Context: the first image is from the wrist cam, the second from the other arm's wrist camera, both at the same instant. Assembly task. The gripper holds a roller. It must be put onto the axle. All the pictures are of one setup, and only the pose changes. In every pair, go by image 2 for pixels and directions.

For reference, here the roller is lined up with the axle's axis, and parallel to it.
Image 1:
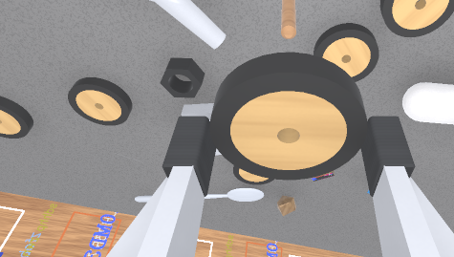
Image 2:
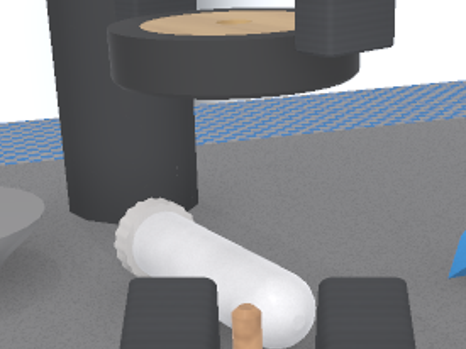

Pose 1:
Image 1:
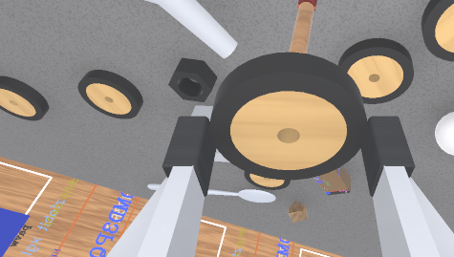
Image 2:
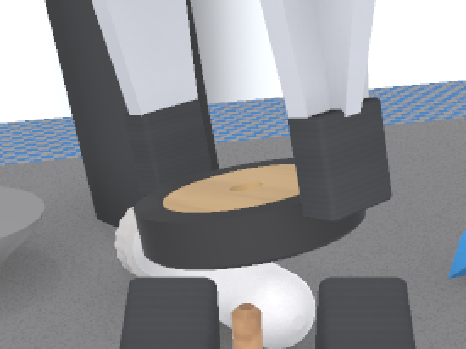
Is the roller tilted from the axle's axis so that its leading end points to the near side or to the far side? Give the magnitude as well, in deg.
near side, 4°

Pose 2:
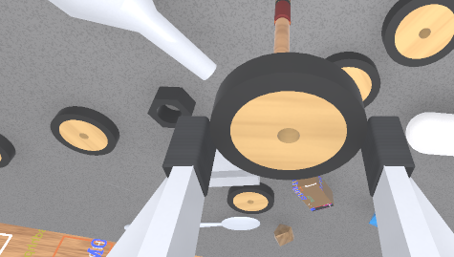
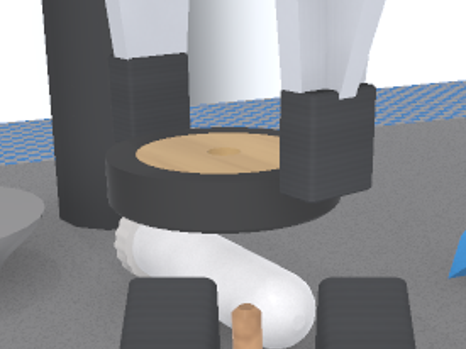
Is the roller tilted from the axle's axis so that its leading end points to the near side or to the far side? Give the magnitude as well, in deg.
near side, 1°
